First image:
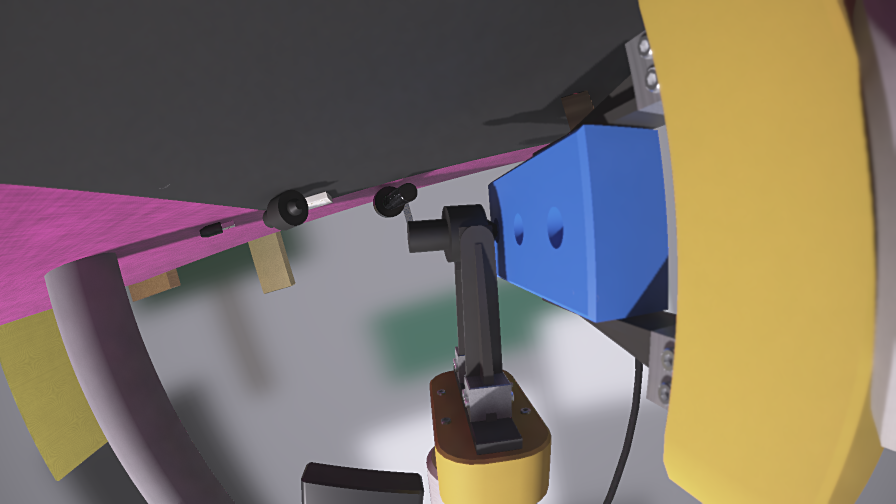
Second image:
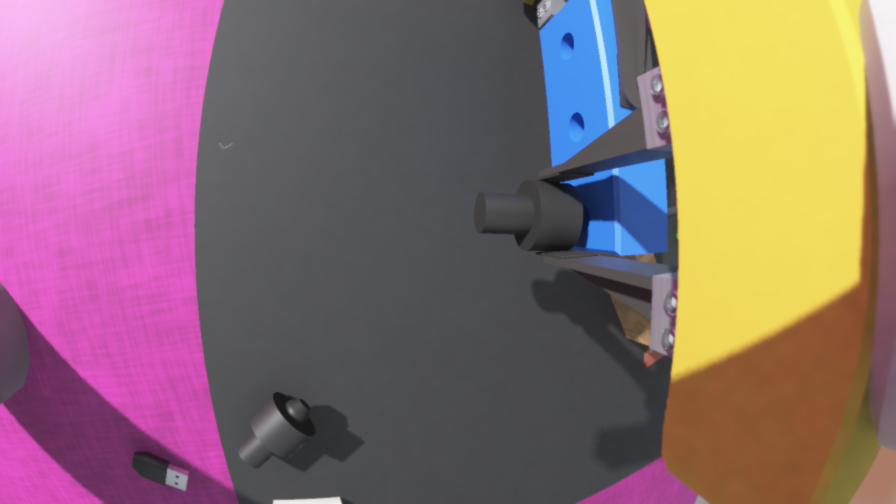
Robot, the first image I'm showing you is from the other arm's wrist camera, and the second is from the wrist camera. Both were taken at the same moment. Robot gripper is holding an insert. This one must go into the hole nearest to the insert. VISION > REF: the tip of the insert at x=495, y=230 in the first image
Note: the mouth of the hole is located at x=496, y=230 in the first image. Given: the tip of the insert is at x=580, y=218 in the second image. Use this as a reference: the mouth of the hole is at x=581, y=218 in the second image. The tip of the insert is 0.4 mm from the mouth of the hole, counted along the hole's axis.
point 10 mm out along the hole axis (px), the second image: x=559, y=218
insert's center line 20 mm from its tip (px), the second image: x=536, y=215
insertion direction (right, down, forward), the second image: [0.98, -0.05, 0.19]
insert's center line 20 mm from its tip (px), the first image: x=455, y=233
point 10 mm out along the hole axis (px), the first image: x=476, y=231
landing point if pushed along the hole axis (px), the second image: x=581, y=218
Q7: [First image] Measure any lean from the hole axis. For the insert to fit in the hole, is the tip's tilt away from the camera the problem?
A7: Yes
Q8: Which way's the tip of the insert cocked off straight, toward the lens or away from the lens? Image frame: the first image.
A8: Away
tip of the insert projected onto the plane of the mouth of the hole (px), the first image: x=496, y=230
